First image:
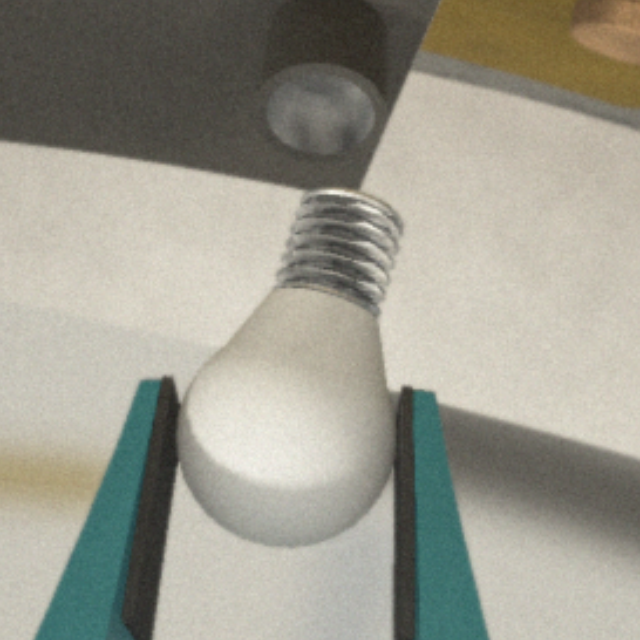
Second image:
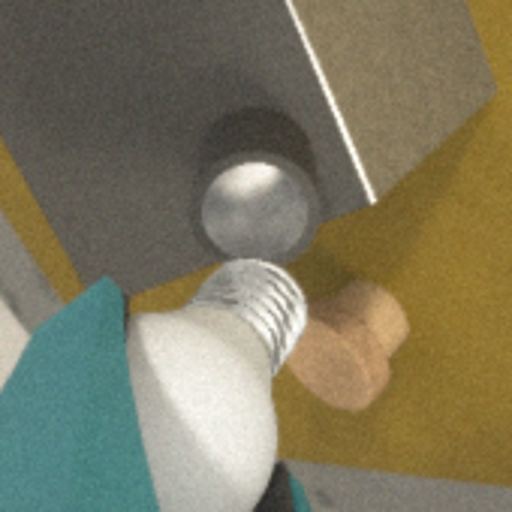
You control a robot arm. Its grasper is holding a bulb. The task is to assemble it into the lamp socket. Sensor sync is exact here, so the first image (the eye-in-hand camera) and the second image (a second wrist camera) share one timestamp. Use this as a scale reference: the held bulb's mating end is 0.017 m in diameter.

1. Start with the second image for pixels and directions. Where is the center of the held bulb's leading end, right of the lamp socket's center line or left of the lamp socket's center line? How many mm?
Right, 0.9 mm

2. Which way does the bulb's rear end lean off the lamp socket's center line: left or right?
Left

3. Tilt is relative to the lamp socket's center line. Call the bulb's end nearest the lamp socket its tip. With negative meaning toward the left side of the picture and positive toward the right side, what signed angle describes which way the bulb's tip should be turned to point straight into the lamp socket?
-21°

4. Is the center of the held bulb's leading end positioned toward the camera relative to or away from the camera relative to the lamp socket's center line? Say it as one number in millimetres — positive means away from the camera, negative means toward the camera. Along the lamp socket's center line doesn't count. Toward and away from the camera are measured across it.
7.1
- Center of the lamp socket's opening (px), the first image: [320, 115]
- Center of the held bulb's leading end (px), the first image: [352, 212]
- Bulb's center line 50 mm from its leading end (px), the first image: [260, 529]
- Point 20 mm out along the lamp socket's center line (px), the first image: [311, 200]
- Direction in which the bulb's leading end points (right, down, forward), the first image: [0.27, -0.96, 0.10]
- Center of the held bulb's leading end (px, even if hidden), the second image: [258, 304]
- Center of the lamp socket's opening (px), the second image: [254, 213]
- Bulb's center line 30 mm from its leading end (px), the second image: [174, 409]
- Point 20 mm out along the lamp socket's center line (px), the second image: [253, 267]
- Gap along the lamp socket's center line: 18.6 mm
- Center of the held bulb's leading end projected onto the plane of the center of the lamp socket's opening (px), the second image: [259, 251]
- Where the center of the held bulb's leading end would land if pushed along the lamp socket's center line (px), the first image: [356, 133]
